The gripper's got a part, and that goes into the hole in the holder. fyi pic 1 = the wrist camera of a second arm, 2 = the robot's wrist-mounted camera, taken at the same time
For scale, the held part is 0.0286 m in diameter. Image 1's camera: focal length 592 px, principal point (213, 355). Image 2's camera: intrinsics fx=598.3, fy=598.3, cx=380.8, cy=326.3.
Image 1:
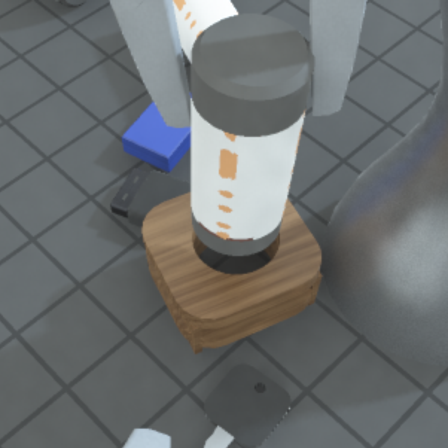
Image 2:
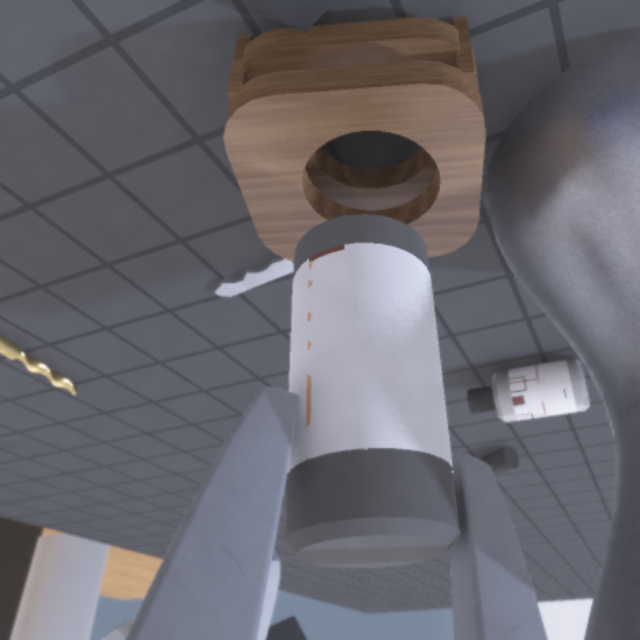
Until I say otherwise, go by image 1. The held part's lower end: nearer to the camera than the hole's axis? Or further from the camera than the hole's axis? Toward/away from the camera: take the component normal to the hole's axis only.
nearer
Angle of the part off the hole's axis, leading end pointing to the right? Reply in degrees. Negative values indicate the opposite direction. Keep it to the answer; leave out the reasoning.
-2
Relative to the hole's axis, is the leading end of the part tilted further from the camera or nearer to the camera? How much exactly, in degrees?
nearer, 1°
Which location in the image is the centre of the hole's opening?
(235, 237)
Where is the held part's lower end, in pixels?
(236, 222)
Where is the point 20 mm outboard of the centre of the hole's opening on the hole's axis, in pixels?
(237, 199)
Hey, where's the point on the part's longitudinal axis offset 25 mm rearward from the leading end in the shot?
(241, 166)
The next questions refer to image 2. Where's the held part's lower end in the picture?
(360, 252)
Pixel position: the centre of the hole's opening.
(371, 186)
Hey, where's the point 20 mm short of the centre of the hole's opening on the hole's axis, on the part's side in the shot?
(371, 256)
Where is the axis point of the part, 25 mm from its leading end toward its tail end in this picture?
(364, 353)
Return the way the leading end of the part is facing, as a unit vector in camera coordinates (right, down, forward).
[-0.05, -0.85, 0.53]
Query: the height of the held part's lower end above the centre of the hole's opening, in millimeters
15 mm
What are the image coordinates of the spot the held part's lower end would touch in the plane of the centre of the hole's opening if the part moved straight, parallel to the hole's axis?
(361, 201)
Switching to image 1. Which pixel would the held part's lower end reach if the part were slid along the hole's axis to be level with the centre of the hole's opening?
(234, 250)
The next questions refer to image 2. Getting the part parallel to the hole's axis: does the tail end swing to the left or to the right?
left
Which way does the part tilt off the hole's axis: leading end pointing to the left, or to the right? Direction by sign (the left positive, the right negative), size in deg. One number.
2
